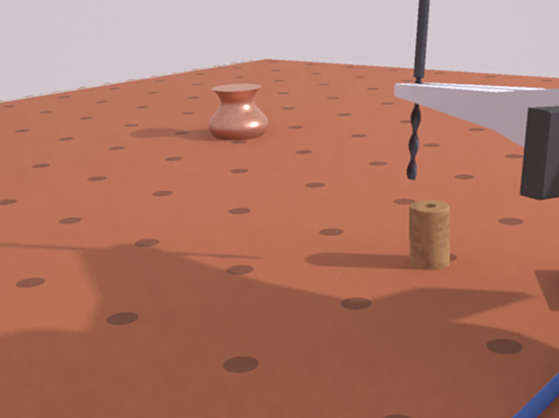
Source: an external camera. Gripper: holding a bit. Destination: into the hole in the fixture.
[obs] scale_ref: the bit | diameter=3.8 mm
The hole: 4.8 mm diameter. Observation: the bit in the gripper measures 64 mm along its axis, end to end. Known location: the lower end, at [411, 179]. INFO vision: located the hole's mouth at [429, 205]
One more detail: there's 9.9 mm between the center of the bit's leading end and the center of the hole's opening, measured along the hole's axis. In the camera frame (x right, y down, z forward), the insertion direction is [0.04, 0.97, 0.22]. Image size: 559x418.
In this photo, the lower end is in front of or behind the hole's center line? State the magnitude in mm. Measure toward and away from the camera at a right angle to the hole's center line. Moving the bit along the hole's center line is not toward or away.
in front, 0.8 mm

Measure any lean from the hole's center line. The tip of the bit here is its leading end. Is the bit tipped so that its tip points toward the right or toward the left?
Its tip points toward the left.

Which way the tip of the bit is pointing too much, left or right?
It points too much to the left.

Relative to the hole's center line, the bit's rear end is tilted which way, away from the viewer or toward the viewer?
away

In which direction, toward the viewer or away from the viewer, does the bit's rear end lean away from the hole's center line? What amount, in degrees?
away, 3 degrees

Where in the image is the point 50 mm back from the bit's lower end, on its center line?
[421, 35]

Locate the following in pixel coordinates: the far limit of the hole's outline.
[429, 203]

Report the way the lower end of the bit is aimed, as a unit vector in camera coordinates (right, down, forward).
[-0.05, 0.98, 0.18]

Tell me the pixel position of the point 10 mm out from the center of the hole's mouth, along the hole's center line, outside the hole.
[429, 178]

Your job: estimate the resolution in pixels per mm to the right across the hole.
2.9

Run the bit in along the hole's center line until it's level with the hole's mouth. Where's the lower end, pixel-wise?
[411, 206]
